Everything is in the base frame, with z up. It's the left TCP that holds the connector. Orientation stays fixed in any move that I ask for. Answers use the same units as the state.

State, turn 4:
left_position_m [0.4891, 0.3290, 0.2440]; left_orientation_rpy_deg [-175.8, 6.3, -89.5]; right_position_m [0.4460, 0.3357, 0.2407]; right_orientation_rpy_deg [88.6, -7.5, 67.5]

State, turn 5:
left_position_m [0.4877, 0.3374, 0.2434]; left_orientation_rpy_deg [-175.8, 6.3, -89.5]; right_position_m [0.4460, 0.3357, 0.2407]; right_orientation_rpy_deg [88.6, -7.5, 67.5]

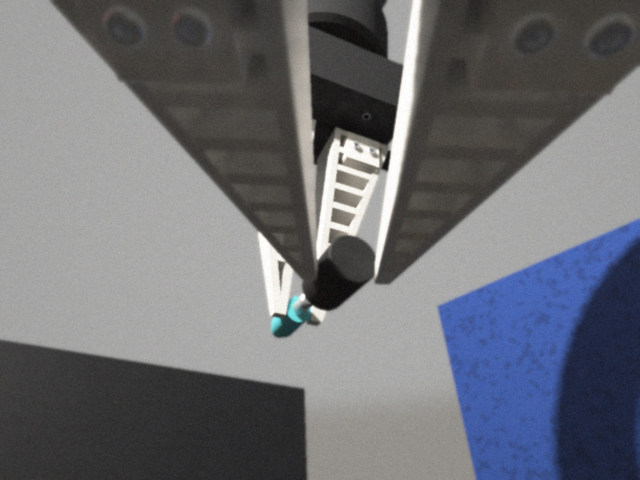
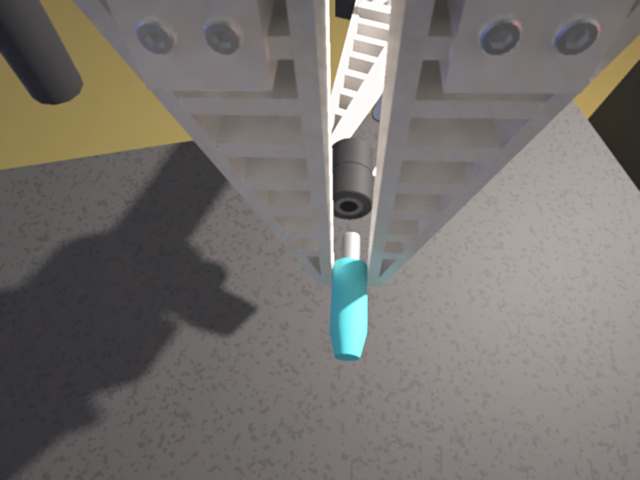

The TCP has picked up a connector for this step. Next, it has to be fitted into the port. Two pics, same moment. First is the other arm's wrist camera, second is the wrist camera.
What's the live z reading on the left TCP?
0.2434 m
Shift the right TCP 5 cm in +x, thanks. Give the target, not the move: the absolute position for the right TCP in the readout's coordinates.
[0.4960, 0.3357, 0.2407]
